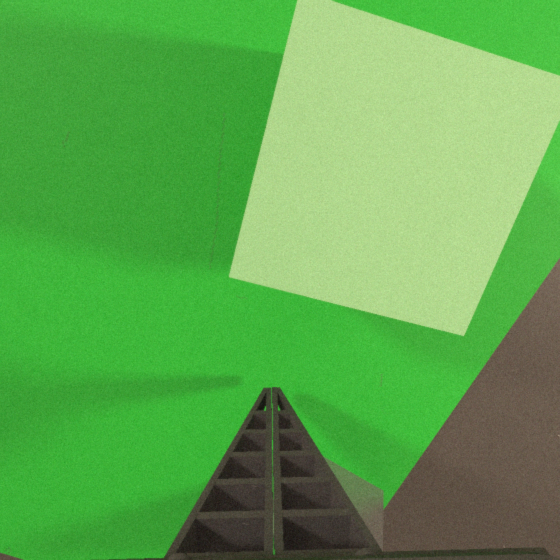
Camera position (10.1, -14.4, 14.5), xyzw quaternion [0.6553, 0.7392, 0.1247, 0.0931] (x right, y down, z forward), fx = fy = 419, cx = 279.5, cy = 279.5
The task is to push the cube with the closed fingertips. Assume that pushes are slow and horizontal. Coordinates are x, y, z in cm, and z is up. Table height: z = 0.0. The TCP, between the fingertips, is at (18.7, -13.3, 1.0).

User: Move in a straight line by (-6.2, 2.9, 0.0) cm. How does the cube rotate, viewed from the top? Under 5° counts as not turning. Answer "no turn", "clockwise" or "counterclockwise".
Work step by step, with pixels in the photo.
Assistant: The push goes from (271, 392) to (382, 236).
In the photo, it goes mostly up.
The center of mass is at (363, 175). Projected to the push's height, it's at (350, 171).
The push's line passes right of the center of mass.
Pushing up, right of the center of mass, turns it counterclockwise.
Answer: counterclockwise

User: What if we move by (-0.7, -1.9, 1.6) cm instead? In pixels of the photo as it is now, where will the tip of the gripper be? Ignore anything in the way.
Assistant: (214, 396)
